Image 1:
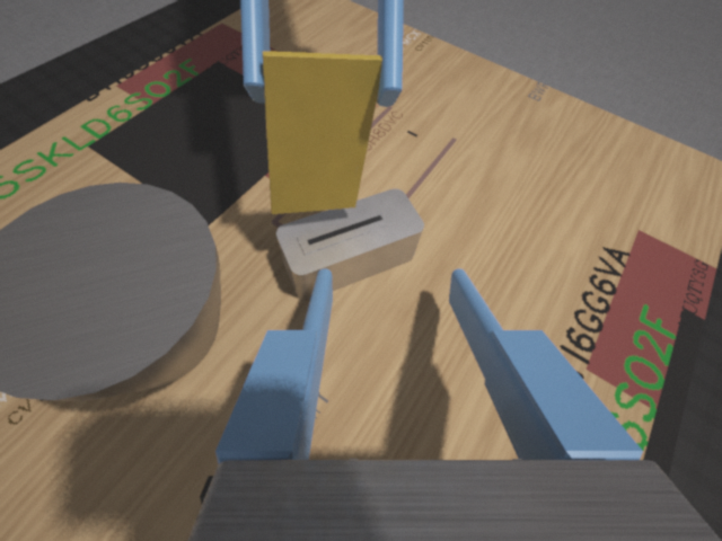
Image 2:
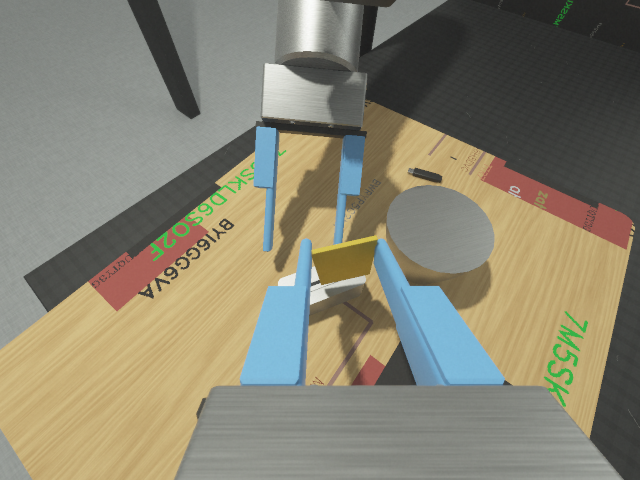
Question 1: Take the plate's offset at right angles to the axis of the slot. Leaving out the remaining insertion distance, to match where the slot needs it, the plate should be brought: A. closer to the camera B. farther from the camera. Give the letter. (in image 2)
B

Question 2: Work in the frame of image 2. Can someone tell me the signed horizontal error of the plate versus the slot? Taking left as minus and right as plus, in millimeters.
+16.5 mm

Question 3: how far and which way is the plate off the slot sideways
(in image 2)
16.5 mm right

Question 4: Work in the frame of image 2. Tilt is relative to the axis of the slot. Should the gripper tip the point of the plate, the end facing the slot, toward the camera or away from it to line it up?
Toward the camera

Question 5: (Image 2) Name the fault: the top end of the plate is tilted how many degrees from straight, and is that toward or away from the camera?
8.2 degrees toward the camera

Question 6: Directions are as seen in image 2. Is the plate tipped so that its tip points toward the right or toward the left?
Its tip points toward the right.

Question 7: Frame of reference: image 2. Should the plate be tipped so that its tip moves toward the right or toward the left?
Its tip should move toward the left.

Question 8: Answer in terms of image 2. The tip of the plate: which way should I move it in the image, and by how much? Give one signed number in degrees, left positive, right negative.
4.7°

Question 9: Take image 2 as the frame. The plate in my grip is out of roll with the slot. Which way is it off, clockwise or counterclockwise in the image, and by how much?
Clockwise, by 10.6°.

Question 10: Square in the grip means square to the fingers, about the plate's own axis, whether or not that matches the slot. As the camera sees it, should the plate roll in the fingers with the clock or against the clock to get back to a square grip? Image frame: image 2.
with the clock

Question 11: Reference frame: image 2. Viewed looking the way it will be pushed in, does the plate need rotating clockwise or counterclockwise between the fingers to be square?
clockwise

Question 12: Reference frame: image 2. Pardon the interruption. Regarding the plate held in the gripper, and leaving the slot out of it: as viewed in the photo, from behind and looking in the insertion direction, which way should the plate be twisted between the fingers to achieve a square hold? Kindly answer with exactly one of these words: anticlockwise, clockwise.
clockwise
